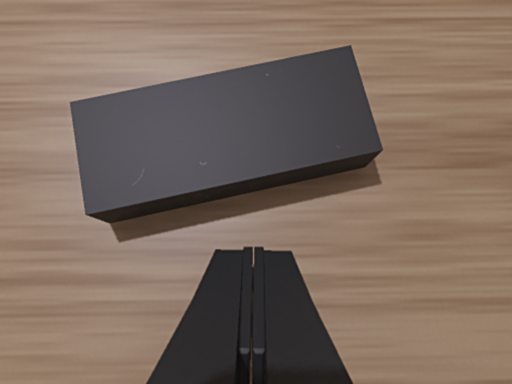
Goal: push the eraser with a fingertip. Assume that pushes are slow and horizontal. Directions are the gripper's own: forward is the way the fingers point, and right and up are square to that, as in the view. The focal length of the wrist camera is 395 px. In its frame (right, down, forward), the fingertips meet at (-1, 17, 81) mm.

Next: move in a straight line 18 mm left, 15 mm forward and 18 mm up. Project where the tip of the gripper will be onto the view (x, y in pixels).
(174, 165)

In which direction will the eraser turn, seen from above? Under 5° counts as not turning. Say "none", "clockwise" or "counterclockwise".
clockwise
